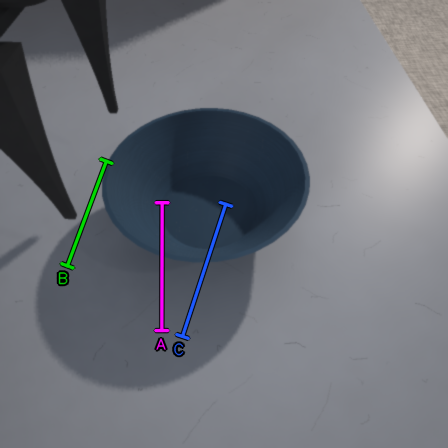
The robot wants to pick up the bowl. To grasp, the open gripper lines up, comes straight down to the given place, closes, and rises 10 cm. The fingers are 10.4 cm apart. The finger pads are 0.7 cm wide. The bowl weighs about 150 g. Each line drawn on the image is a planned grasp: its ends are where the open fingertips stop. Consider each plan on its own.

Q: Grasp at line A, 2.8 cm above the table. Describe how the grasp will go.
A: It swings in the fingers, since they grip too far from its center of mass.

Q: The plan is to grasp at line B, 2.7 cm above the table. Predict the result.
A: The fingers miss it, and close on air.
